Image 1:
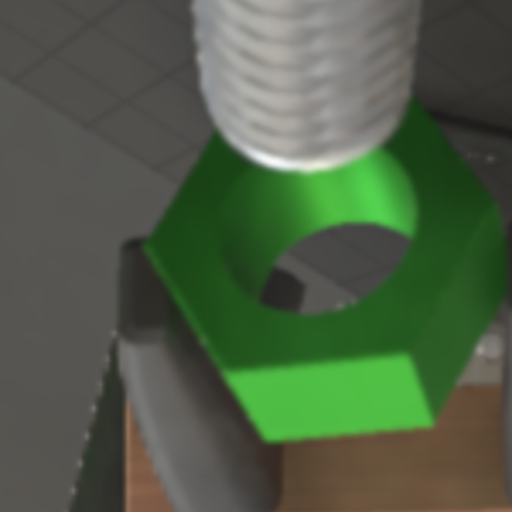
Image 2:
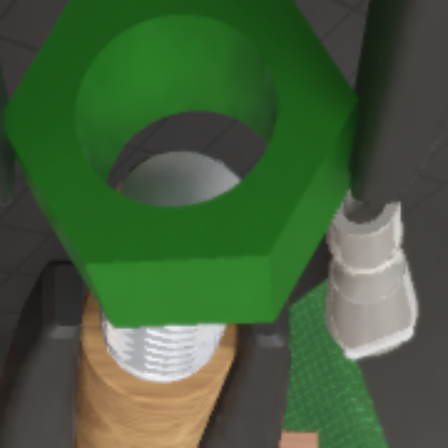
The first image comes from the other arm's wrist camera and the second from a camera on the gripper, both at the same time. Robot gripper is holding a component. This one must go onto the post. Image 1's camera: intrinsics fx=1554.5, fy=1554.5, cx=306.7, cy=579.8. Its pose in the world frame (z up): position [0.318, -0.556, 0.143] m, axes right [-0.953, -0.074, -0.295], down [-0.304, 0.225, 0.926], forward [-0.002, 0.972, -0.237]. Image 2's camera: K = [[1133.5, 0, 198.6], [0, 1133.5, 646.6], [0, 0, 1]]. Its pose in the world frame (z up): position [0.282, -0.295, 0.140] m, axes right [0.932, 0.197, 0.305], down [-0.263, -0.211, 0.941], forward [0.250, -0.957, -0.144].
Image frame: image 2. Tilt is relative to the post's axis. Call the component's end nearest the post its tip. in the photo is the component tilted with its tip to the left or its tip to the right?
right
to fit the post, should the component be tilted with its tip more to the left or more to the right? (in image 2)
left
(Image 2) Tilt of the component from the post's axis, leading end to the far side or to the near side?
Far side
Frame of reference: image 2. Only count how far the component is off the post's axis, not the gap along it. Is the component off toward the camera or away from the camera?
toward the camera
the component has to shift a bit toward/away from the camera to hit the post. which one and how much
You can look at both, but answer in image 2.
away, 5.5 mm
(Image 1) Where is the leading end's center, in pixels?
(315, 222)
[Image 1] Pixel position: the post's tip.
(307, 82)
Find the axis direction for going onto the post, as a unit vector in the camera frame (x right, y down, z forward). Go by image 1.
[0.00, -0.31, -0.95]
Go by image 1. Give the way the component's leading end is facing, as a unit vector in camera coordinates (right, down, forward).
[-0.22, -0.31, -0.92]
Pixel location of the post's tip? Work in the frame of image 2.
(184, 216)
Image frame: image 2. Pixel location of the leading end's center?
(192, 194)
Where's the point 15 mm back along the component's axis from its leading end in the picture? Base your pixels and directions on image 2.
(177, 120)
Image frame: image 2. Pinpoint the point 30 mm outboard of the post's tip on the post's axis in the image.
(216, 74)
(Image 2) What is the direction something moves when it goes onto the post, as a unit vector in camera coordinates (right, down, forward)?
[-0.12, 0.12, 0.98]
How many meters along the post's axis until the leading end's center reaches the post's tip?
0.0155 m
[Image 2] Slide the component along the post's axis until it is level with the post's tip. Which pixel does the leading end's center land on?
(178, 256)
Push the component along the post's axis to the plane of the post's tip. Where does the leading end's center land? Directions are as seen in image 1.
(316, 133)
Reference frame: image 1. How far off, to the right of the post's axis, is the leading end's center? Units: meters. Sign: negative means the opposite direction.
0.0009
